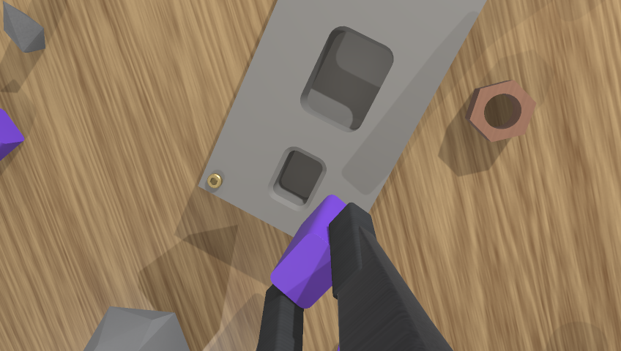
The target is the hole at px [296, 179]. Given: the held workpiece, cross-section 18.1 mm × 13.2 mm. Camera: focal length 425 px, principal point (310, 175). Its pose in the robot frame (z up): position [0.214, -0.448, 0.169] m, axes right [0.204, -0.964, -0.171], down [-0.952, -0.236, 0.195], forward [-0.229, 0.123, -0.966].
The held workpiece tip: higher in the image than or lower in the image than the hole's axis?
Lower
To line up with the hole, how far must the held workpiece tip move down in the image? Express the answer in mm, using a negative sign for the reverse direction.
-11.3
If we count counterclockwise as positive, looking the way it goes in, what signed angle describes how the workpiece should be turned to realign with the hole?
14°
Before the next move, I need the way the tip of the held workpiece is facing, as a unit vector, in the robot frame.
[0.02, 0.00, -1.00]
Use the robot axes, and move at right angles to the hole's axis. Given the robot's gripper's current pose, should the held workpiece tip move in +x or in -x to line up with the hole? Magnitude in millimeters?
+x, 8.1 mm
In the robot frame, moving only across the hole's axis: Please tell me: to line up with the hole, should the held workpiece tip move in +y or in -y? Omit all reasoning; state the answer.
+y
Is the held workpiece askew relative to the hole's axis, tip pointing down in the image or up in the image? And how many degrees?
Up, 1 degree
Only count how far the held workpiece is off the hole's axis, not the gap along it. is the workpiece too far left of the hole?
no
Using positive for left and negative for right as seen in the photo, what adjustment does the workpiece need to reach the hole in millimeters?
+14.2 mm
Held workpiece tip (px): (328, 223)
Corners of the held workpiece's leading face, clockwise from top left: (331, 191), (361, 217), (326, 255), (296, 229)
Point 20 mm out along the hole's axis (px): (284, 191)
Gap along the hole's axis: 16.3 mm
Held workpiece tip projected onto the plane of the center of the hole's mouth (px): (334, 210)
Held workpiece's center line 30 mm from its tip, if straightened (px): (314, 258)
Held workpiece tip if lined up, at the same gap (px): (286, 189)
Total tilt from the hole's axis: 1 degree
